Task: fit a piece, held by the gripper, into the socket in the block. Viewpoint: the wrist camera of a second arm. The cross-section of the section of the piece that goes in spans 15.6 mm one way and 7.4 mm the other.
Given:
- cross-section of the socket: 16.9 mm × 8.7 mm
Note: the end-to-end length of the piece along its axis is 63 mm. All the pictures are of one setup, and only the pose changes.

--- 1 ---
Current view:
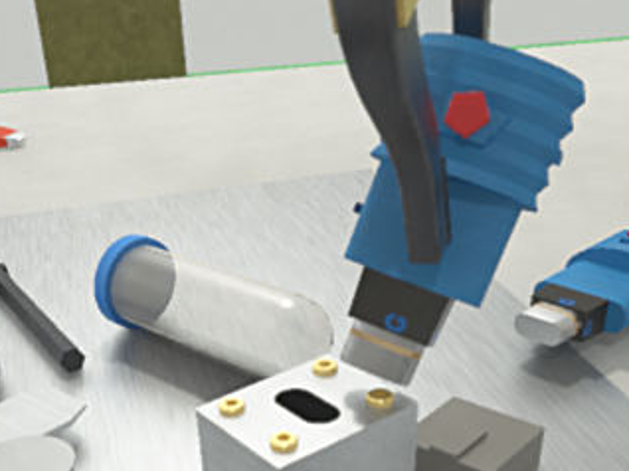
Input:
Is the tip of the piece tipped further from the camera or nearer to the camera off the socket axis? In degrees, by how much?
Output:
Nearer, 22°
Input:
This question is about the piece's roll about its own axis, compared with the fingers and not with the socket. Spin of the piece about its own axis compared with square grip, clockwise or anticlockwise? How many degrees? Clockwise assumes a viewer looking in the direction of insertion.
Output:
Clockwise, 12°
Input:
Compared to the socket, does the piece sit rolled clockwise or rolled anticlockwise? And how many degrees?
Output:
Anticlockwise, 31°
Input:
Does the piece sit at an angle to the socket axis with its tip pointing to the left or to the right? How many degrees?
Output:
Left, 22°
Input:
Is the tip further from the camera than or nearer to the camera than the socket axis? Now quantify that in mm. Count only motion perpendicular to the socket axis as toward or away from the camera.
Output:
Further, 5.2 mm
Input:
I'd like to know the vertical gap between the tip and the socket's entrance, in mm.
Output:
4.5 mm

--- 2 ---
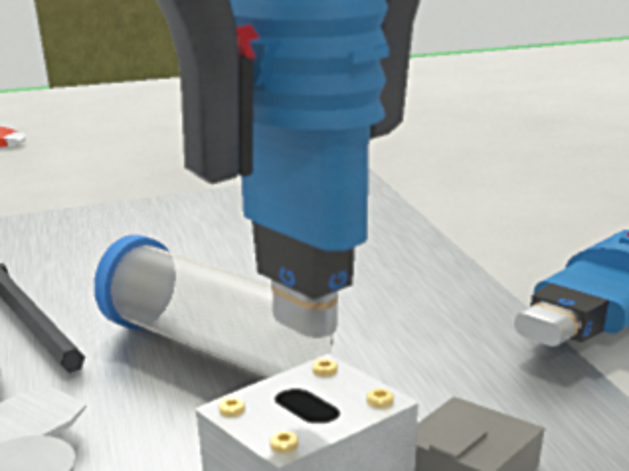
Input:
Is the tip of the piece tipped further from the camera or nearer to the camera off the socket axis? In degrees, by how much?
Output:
0°
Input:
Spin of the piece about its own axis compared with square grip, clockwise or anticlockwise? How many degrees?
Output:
0°
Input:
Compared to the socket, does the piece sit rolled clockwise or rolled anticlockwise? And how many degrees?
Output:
0°
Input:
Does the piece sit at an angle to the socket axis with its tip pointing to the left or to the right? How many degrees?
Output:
0°
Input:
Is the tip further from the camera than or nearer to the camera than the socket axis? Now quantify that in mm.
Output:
0.0 mm
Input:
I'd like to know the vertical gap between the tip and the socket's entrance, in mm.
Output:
18.6 mm

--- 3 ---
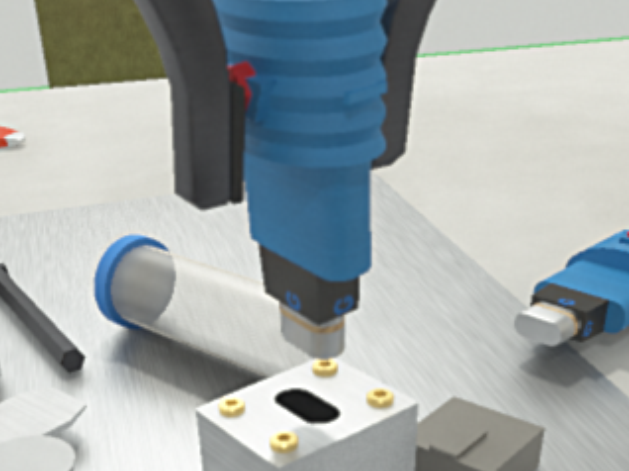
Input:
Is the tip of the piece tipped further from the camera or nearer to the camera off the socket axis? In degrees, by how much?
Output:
Further, 4°
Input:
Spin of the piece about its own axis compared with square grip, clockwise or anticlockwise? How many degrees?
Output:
0°
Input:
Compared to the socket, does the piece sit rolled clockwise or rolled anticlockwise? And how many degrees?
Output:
Clockwise, 3°
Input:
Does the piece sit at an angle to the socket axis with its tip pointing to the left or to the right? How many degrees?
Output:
Right, 2°
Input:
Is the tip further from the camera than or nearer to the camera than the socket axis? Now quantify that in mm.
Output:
Nearer, 1.7 mm
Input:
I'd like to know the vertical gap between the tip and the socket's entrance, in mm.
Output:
15.2 mm

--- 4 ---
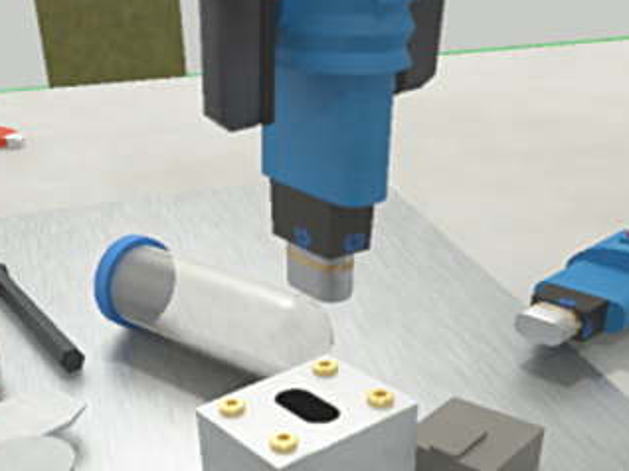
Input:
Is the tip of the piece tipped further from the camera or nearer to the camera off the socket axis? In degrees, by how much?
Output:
Nearer, 1°
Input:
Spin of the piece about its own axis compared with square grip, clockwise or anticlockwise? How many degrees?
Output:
0°
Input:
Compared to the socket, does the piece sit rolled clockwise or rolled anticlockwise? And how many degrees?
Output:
Clockwise, 4°
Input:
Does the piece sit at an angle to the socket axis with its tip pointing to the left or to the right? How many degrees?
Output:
Left, 2°
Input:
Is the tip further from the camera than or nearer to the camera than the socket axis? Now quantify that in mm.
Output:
Nearer, 2.1 mm
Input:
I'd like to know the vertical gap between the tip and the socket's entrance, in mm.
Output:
26.4 mm

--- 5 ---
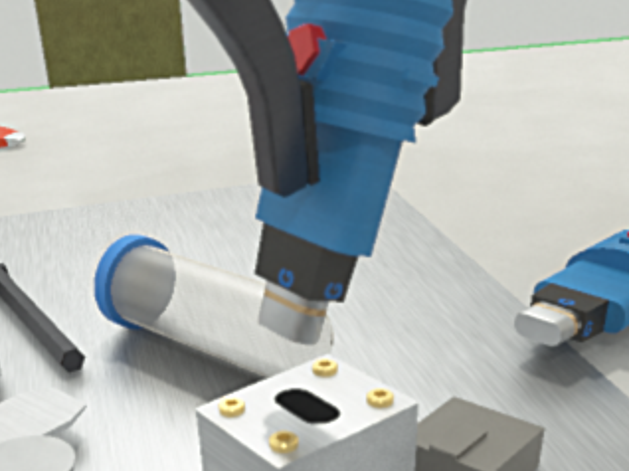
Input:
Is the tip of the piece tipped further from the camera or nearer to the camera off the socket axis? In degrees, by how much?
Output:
Nearer, 12°
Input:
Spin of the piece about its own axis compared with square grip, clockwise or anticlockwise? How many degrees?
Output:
0°
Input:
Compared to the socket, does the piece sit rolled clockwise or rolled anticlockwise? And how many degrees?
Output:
0°
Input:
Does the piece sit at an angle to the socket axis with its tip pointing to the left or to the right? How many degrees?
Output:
Left, 15°
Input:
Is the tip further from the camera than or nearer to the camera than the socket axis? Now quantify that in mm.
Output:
Further, 3.7 mm
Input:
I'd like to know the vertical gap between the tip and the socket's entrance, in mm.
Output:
14.9 mm

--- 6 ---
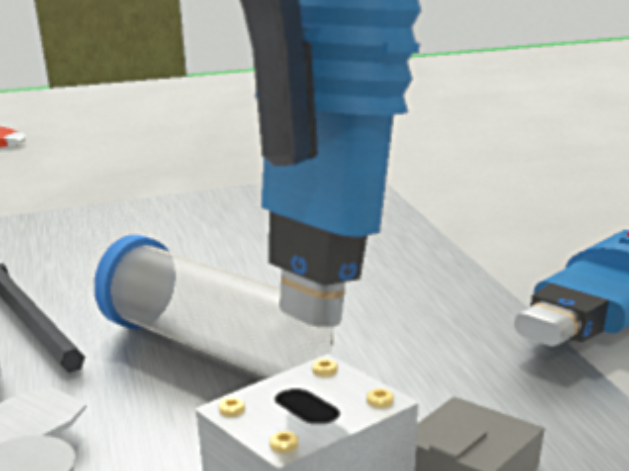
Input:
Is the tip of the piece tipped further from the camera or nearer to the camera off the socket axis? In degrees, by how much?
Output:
Nearer, 7°
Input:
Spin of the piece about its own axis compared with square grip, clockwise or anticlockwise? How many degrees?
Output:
Clockwise, 26°
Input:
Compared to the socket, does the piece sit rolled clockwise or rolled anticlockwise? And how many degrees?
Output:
0°
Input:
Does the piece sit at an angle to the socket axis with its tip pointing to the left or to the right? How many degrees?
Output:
Left, 6°
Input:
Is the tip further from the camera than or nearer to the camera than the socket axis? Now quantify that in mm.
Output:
Further, 6.1 mm
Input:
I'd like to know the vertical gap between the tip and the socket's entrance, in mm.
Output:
17.2 mm

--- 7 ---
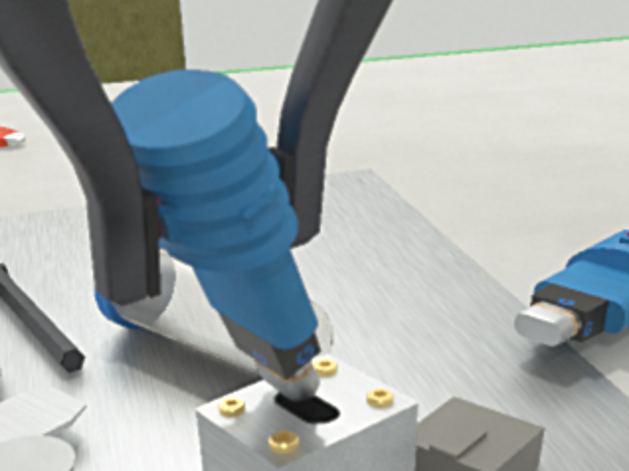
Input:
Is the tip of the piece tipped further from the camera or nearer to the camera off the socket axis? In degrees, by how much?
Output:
Further, 14°
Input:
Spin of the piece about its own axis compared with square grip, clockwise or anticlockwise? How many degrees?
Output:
Clockwise, 1°
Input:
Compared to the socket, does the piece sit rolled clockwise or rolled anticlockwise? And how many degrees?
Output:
Clockwise, 1°
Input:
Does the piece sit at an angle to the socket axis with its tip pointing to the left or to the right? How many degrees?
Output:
Right, 16°
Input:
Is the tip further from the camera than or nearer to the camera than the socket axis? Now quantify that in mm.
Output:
Further, 4.1 mm
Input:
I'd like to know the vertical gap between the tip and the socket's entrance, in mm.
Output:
3.6 mm

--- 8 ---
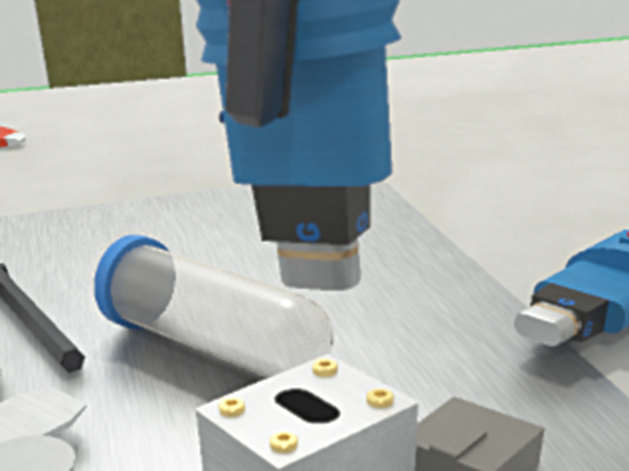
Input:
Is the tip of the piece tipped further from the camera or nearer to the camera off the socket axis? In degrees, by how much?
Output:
Nearer, 1°
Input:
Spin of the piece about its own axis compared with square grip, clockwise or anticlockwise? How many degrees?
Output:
0°
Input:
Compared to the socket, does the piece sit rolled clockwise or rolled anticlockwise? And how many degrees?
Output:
Anticlockwise, 24°
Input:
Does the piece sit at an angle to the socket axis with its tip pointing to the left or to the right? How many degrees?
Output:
Right, 5°
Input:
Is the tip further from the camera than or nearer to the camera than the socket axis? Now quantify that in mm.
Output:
Nearer, 3.5 mm
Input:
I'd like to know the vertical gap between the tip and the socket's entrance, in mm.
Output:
28.4 mm
